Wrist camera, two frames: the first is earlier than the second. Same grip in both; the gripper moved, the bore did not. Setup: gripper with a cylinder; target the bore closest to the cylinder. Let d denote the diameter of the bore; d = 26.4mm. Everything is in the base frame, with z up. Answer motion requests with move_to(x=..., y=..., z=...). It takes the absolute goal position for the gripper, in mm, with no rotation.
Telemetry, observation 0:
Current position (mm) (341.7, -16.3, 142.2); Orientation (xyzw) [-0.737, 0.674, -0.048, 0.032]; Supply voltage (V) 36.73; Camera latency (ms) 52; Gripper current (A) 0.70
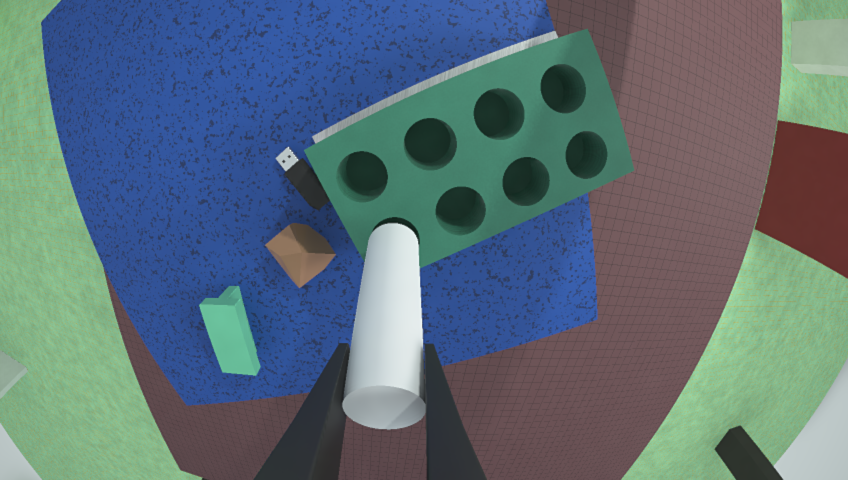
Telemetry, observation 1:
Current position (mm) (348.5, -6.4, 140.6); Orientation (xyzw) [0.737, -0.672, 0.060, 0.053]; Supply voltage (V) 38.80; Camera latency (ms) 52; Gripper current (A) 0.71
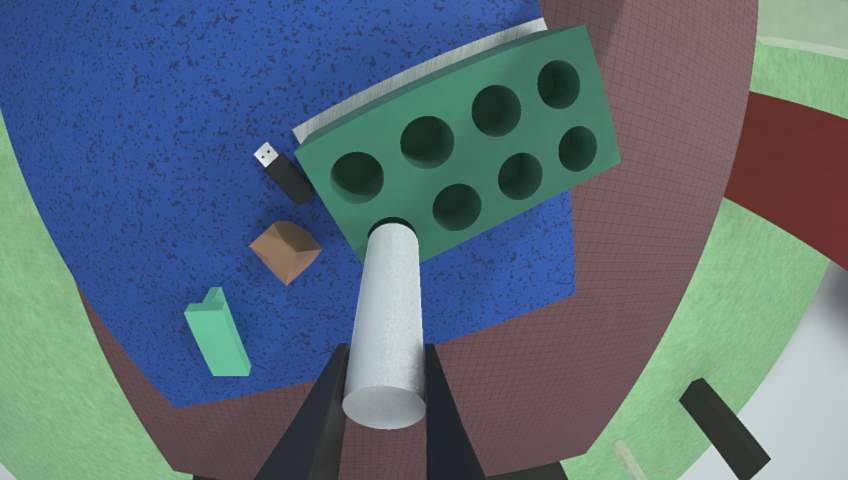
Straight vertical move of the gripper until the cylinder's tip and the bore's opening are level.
move_to(x=348.5, y=-6.4, z=129.6)
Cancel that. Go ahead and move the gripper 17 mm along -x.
move_to(x=331.5, y=-6.4, z=140.6)
